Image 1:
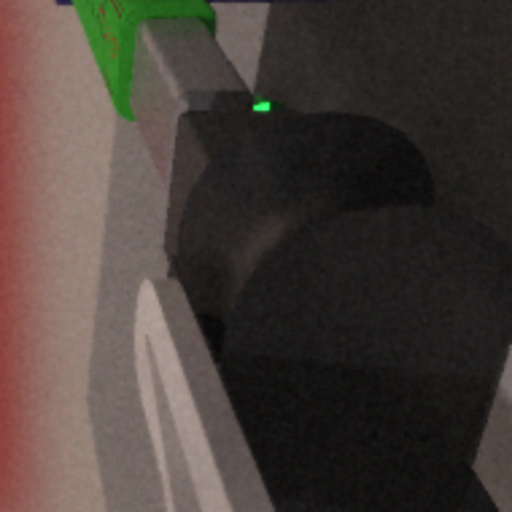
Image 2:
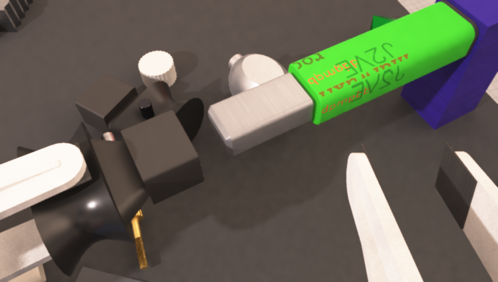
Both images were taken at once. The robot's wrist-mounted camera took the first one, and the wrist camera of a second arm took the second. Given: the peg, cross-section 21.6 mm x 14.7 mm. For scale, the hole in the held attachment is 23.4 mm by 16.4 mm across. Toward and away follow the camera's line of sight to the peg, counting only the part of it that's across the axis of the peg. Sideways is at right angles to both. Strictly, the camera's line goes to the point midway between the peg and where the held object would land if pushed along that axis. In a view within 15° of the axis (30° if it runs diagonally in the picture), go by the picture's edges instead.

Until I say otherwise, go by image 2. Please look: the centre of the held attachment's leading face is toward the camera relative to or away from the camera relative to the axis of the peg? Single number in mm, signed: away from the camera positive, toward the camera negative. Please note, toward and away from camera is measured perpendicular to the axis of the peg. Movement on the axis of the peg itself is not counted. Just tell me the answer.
0
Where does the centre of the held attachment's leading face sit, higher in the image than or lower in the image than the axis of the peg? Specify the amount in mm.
0 mm
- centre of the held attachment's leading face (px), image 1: (230, 183)
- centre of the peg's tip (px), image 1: (211, 149)
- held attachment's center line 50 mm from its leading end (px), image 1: (323, 355)
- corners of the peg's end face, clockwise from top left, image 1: (187, 105), (247, 104), (234, 191), (177, 192)
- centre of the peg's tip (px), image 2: (217, 132)
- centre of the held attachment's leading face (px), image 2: (188, 145)
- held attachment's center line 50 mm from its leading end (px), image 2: (74, 196)
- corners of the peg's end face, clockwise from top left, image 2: (207, 111), (225, 140), (227, 154), (210, 125)
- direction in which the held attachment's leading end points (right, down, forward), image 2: [0.88, -0.40, 0.25]
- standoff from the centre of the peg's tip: 14 mm
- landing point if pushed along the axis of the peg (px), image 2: (217, 132)
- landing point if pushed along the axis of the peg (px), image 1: (211, 149)
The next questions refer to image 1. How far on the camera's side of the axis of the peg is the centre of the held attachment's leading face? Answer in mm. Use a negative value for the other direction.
0
